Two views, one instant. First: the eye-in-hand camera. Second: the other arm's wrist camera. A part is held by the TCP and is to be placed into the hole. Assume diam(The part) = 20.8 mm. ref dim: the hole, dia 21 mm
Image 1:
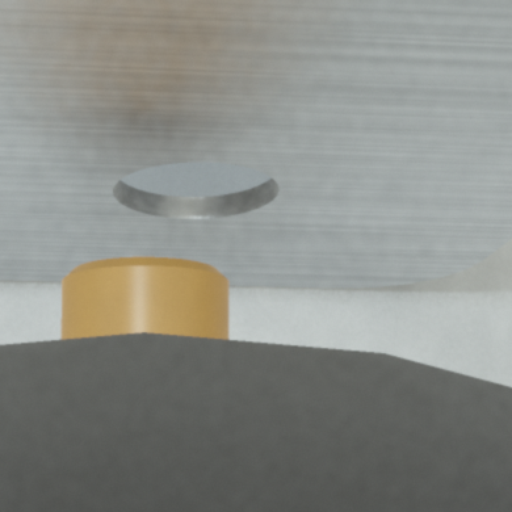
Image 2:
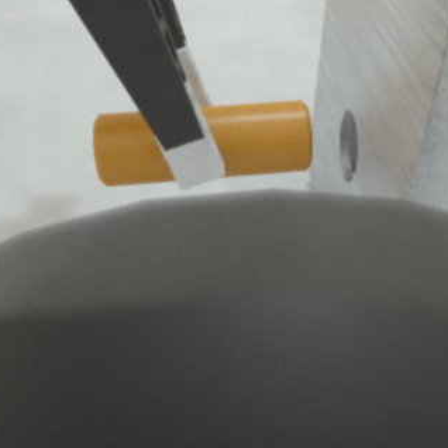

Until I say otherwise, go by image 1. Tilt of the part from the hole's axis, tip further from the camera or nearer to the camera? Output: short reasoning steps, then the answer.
Tip at (145, 272)
10 mm back along its center line: (145, 352)
If it were straight, that would be at (145, 351)
The difference has a component of 1.2 px further from the camera
At about 1.68 px/mm, that's 1.2 / 1.68 = 0.7 mm
Its tail end leans asin(0.7 / 10) = 4° that way, so its tip points nearer to the camera
Answer: nearer
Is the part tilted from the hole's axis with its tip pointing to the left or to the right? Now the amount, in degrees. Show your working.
Tip at (145, 272)
10 mm back along its center line: (145, 352)
If it were straight, that would be at (145, 351)
The difference has a component of 0.3 px to the left
At about 8.13 px/mm, that's 0.3 / 8.13 = 0.0 mm
Its tail end leans asin(0.0 / 10) = 0° that way
Answer: 0°
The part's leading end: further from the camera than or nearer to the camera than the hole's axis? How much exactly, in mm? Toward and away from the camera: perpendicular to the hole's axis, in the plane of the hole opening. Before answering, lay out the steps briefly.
Image 1: tip at (145, 272), hole at (195, 192)
Image 2: tip at (307, 135), hole at (347, 146)
Let g be the gap along the axis, d the offset away from image 1's camera, and s the offset to the right in image 1
s ≈ -6.3 mm
In image 1 it looks 9.8 mm out along the axis: 0.94 g + 0.34 d + 0.01 s = 9.8
In image 2 it looks -3.5 mm across the axis (down is positive): 0.9 d + 0.45 s = -3.5
Solving: g = 10.8 mm, d = -0.7 mm
Answer: nearer, 0.7 mm
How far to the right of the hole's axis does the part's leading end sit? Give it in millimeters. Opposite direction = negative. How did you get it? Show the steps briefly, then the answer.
Tip at (145, 272), hole at (195, 192)
Gap along the axis ≈ 10.7 mm
Pushed straight in, it lands at (145, 190)
Its miss has a component of 50.1 px to the left
Scale that way ≈ 7.91 px/mm
Offset = 50.1 / 7.91 = 6.3 mm
Answer: -6.3
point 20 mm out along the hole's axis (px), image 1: (196, 346)
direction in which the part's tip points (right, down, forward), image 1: [0.00, -0.99, 0.13]
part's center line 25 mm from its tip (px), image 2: (221, 141)
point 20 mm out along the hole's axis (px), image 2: (278, 147)
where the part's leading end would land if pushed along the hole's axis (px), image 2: (343, 135)
